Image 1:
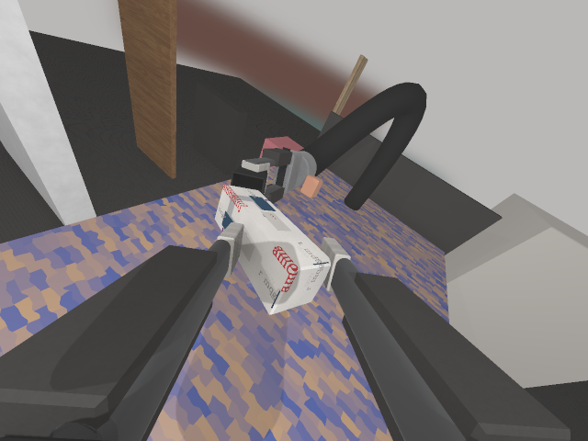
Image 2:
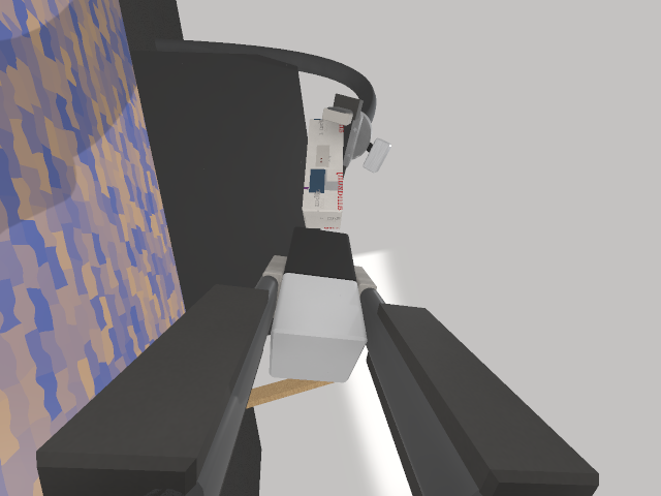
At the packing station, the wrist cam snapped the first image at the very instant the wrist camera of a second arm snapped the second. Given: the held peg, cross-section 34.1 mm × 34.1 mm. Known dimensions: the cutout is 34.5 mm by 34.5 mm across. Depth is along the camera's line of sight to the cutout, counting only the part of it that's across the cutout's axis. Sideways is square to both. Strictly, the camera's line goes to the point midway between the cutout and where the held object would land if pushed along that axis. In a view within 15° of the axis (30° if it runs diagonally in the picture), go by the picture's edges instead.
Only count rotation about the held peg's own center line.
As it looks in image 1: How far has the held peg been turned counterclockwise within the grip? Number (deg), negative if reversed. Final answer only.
-13
